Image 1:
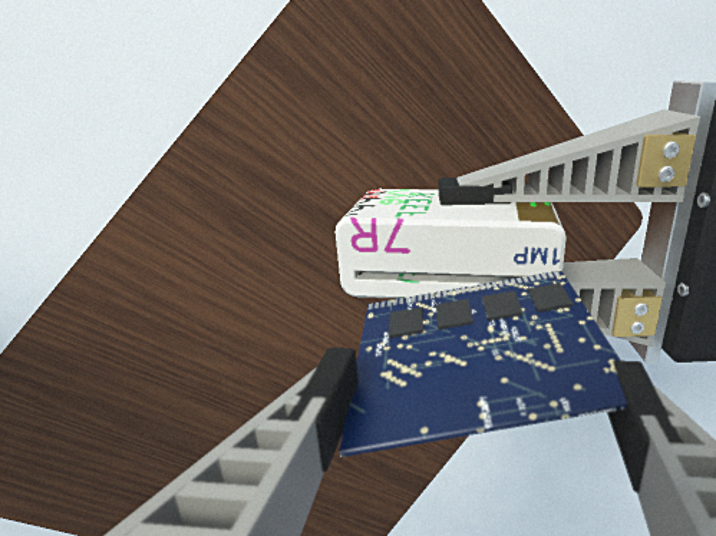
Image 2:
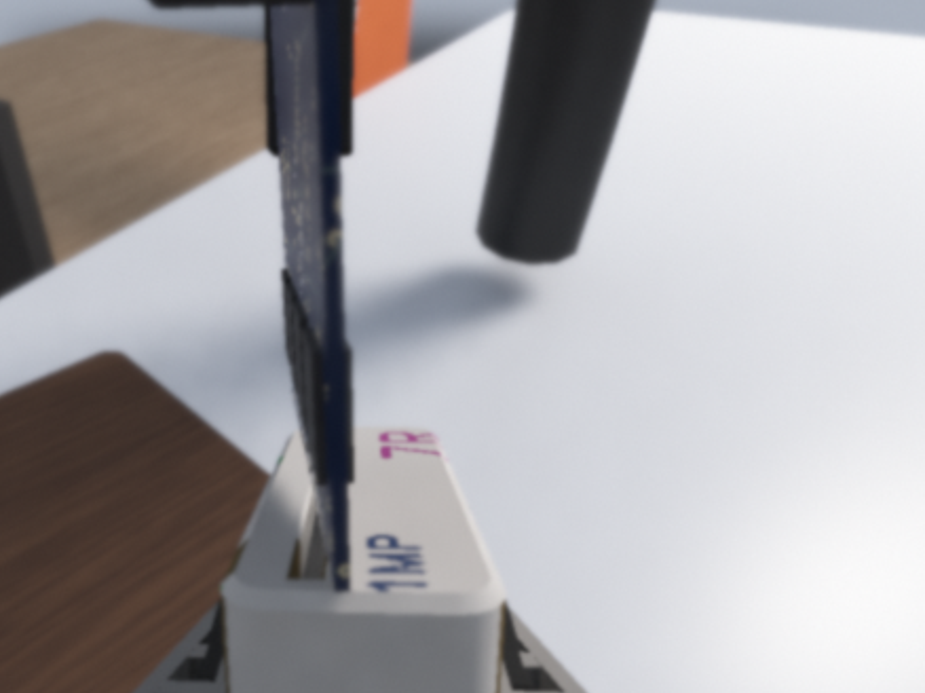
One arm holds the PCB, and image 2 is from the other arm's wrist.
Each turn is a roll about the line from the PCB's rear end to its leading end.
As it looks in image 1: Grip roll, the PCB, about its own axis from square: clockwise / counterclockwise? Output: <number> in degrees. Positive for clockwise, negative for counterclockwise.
-9

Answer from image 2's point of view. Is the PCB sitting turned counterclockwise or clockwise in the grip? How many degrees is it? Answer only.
counterclockwise, 9°

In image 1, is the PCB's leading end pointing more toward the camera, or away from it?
away
